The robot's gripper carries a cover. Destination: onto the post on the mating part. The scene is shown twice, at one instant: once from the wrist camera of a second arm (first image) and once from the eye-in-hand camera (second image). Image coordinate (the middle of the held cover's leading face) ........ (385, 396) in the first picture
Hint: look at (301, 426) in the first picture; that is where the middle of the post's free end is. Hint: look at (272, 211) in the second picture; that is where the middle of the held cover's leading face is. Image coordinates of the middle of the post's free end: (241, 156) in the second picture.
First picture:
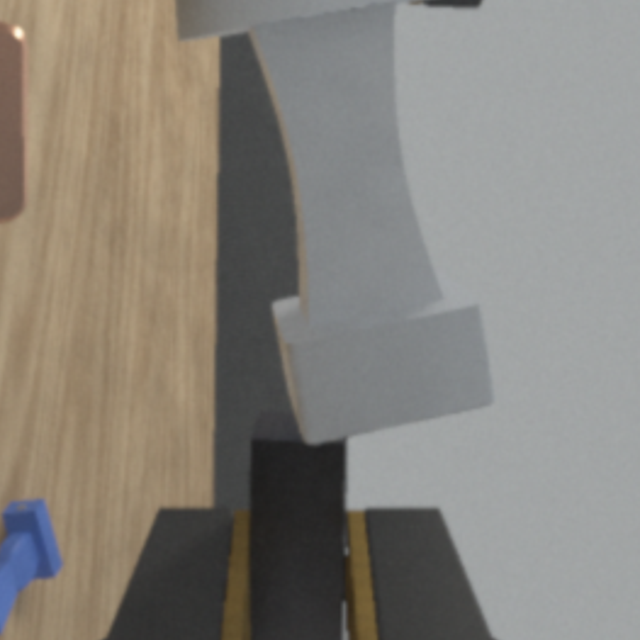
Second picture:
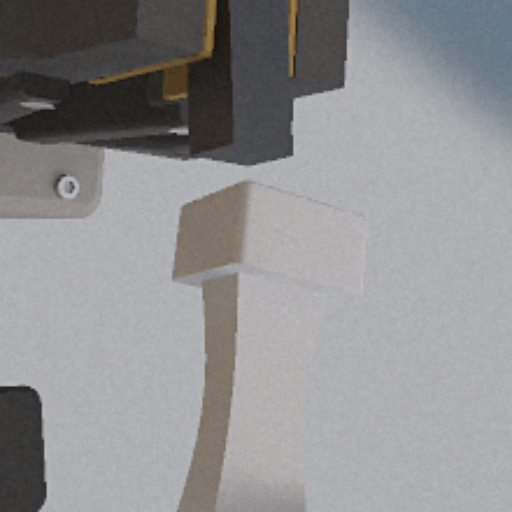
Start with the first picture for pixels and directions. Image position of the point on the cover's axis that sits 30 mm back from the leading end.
(333, 100)
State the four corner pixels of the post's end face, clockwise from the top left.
(260, 410), (349, 415), (345, 444), (250, 438)
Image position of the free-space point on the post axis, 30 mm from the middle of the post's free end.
(305, 143)
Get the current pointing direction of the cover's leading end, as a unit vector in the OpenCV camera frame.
[0.18, 0.98, 0.12]
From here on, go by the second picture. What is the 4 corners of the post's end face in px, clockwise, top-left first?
(189, 156), (234, 144), (293, 155), (248, 166)
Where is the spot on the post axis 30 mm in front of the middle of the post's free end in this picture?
(251, 421)
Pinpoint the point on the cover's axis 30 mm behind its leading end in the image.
(248, 459)
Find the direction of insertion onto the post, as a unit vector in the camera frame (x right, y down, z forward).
[-0.03, -0.99, 0.13]
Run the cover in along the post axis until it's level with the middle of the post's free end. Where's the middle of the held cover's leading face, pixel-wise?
(271, 170)
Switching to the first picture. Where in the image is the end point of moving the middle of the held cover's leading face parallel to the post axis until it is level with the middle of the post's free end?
(384, 445)
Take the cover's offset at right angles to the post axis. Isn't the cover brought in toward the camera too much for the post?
Yes
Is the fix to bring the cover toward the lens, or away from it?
Away from the lens, 3.9 mm.
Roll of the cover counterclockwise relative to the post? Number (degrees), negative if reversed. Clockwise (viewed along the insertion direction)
12.5
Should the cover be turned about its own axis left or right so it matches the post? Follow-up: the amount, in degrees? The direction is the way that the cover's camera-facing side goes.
Left, 12.5°
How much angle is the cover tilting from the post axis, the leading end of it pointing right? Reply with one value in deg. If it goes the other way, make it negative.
11.1
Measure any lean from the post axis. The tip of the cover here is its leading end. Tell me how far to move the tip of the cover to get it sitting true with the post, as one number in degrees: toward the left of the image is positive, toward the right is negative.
11.1°
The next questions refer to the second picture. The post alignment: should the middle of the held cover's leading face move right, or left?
Left
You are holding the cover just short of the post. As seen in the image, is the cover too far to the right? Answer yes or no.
Yes
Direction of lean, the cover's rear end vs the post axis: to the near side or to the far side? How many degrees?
Near side, 8.0°
